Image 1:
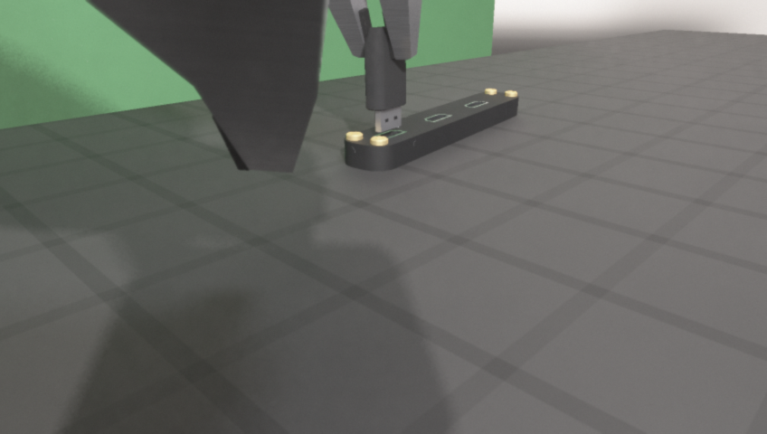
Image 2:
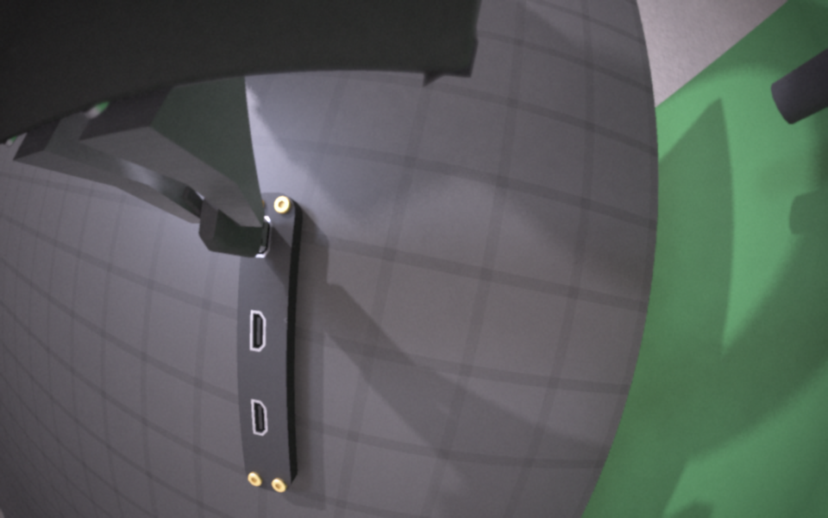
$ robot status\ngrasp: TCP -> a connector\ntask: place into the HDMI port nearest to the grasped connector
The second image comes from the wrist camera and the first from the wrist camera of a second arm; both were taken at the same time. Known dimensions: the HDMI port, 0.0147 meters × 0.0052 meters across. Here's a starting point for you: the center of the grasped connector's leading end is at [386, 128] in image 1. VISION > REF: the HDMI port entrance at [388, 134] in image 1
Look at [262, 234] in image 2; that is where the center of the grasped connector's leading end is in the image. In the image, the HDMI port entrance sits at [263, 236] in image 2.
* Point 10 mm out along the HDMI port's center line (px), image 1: [388, 110]
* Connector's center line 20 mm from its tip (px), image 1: [385, 79]
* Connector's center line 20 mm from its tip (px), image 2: [238, 226]
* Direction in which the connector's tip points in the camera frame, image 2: [-0.01, 0.07, 1.00]
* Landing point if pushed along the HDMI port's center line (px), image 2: [264, 235]
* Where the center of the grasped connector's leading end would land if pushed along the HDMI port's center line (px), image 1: [386, 134]
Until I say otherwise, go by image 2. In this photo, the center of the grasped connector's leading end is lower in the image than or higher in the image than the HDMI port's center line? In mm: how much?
0.7 mm higher
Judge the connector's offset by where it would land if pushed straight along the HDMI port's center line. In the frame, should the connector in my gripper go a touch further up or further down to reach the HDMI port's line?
down
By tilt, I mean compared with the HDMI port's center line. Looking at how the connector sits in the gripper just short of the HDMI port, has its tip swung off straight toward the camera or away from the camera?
Its tip has swung 2° away from the camera.
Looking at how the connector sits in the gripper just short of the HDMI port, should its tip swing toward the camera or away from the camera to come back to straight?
Its tip should swing 2° toward the camera.
